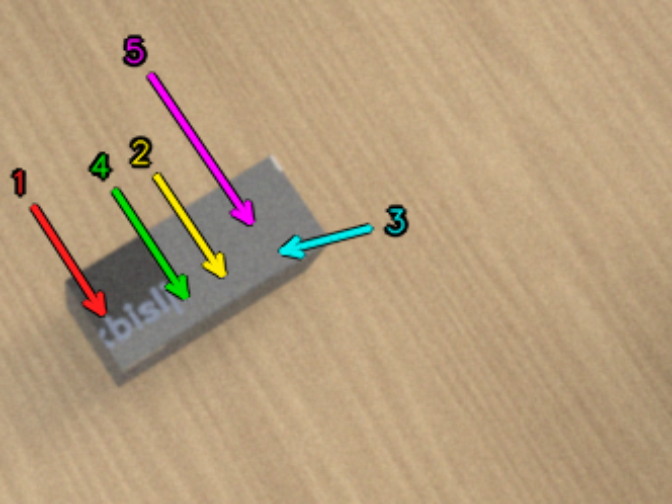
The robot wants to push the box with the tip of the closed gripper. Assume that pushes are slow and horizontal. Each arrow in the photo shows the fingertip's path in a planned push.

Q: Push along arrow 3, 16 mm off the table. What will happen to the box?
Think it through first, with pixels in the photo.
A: The push goes from [369, 228] to [283, 251].
In the photo, it goes mostly left.
The center of mass is at [192, 275].
The push's line passes through the center of mass.
Pushing left, through the center of mass, slides it with almost no turn.
Answer: It slides along with almost no turn.
